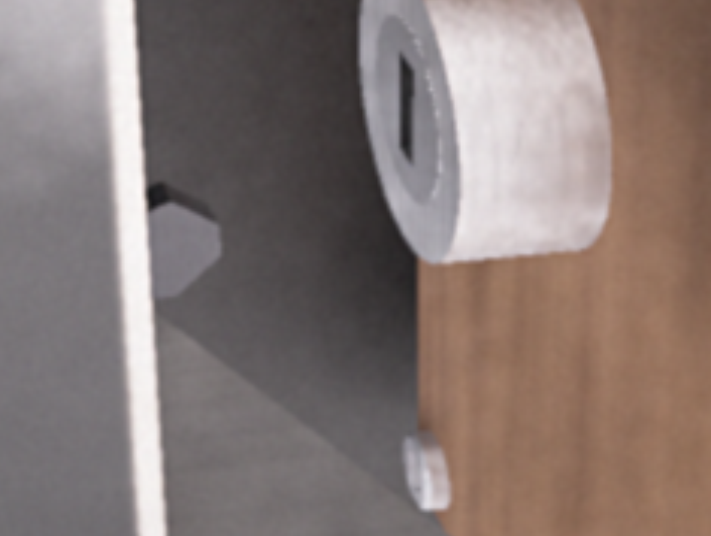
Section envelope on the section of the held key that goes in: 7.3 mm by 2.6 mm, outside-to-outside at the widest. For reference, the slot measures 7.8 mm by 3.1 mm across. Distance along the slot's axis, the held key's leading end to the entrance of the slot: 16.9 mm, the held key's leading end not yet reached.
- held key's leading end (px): [214, 229]
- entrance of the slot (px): [406, 109]
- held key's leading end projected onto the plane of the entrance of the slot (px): [475, 204]

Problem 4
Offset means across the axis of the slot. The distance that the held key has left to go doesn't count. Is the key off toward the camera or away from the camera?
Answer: toward the camera

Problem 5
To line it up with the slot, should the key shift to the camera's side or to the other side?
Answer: the other side

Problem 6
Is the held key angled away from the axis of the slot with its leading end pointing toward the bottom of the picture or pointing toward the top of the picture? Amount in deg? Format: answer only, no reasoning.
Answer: 1.7° up

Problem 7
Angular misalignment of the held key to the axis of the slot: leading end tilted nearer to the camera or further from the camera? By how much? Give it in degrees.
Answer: 1.1° further
